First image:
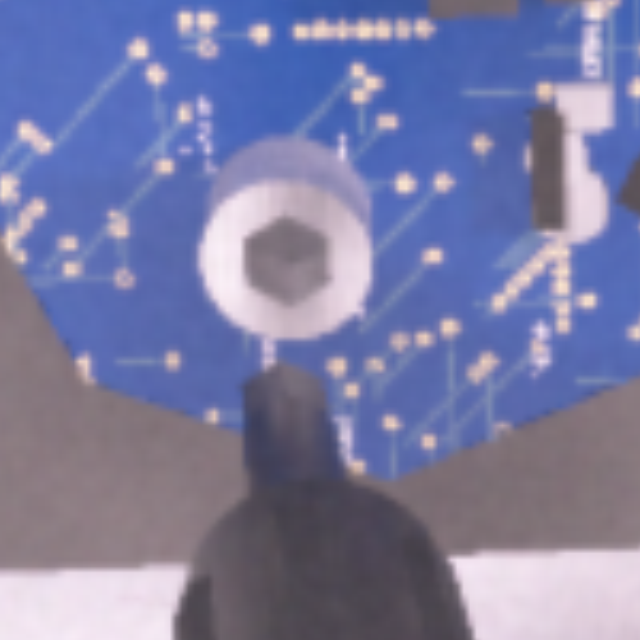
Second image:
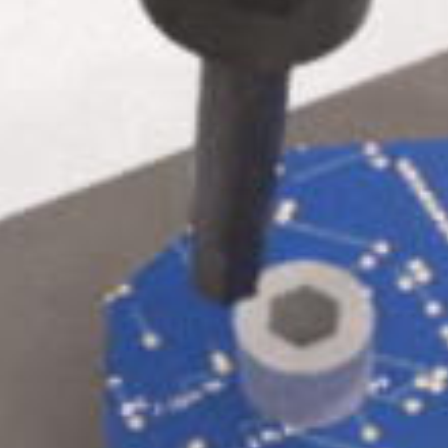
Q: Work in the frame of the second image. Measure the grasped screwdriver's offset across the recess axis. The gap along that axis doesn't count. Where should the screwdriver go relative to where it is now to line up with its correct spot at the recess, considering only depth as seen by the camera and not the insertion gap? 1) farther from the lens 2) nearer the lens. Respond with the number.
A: 1
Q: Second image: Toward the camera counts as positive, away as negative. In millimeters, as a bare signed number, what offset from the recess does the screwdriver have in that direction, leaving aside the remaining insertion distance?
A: 2.4
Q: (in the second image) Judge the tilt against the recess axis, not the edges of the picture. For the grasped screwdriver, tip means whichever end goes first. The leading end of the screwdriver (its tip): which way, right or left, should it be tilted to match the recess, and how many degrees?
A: Right, 6.7°
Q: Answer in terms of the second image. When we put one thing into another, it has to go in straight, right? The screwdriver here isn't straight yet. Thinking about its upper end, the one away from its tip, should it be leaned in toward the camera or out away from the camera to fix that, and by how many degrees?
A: Out away from the camera, 3.0 degrees.
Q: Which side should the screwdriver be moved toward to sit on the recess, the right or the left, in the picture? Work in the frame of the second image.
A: right
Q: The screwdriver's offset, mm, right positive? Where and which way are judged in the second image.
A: -7.8 mm
